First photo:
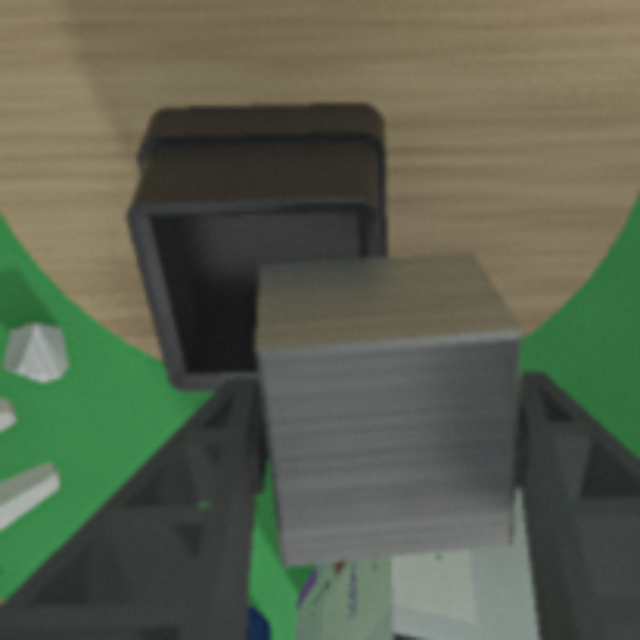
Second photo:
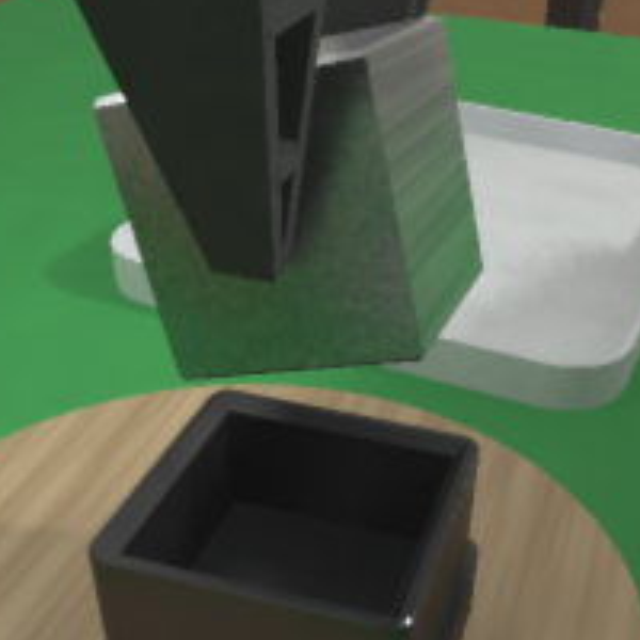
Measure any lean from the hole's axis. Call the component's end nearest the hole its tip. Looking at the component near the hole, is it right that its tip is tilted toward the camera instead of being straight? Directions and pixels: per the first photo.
No
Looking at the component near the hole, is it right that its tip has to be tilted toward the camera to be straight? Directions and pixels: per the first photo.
Yes
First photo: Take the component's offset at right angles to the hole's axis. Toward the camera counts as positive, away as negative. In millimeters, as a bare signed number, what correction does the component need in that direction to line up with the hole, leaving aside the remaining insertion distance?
-3
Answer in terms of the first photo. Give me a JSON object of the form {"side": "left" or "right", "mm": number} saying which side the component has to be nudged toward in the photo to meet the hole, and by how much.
{"side": "left", "mm": 22}
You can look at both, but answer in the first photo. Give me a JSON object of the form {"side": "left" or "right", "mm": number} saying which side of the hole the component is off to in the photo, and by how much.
{"side": "right", "mm": 22}
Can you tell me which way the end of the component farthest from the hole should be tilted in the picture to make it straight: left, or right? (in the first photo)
Left
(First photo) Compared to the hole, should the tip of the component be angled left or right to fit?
Right.
